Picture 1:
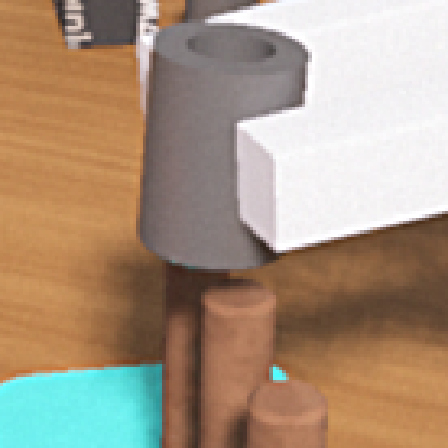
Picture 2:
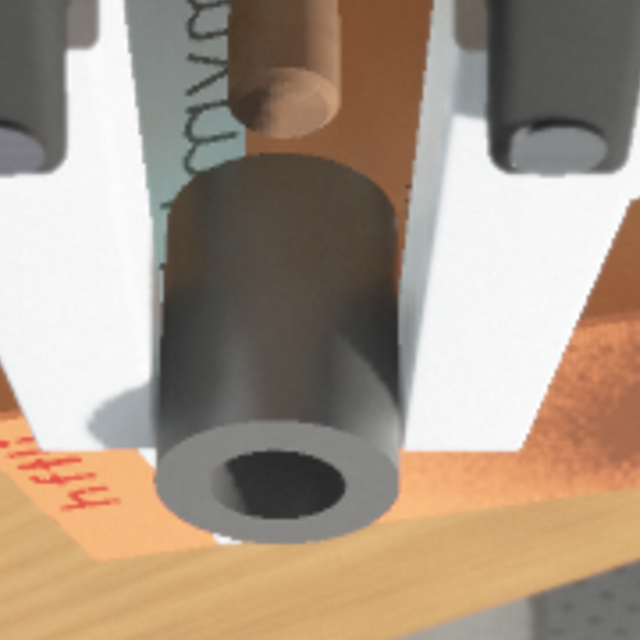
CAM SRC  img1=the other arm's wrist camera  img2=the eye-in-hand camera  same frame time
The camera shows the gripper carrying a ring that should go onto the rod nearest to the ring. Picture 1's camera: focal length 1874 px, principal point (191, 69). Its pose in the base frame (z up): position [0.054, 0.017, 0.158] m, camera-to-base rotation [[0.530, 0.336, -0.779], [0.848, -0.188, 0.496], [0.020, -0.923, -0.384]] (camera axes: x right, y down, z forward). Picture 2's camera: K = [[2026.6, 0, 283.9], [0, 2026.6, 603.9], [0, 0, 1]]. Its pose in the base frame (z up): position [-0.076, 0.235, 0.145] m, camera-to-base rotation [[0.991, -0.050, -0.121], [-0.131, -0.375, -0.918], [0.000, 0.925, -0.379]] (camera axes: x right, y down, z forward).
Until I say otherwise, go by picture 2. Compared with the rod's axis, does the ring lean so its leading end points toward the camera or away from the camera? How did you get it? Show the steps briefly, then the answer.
If it were straight, the ring would be seen about 57° from end-on
It's seen about 53° from end-on
Its rear end leans 57 - 53 = 4° toward the camera, so its leading end points away from the camera
Answer: Away

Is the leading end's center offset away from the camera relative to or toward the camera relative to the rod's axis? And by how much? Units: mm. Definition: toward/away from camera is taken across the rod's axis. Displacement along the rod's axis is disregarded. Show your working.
Picture 2: leading end at (282, 224), rod at (283, 111)
Picture 1: leading end at (213, 237), rod at (239, 292)
Let g be the gap along the axis, d the offset away from picture 2's camera, and s the offset to the right in picture 2
s ≈ -0.1 mm
In picture 2 it looks 7.8 mm out along the axis: 0.81 g + 0.59 d = 7.8
In picture 1 it looks -2.9 mm across the axis (right is positive): -0.89 d + 0.45 s = -2.9
Solving: g = 7.3 mm, d = 3.2 mm
Answer: Away, 3.2 mm
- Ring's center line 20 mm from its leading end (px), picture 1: (230, 59)
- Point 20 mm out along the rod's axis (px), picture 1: (245, 123)
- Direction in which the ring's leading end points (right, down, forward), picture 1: [-0.08, 0.94, 0.34]
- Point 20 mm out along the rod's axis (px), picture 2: (283, 359)
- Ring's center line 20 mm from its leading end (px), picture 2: (277, 468)
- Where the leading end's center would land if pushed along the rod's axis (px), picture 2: (282, 138)
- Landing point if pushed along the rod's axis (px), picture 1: (211, 298)

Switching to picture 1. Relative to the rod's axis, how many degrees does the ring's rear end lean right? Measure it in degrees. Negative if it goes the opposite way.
3
